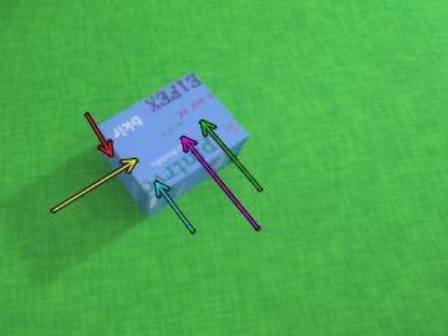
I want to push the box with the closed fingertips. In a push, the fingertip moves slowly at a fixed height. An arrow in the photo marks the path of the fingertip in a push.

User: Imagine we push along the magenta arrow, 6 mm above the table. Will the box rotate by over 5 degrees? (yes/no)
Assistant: yes
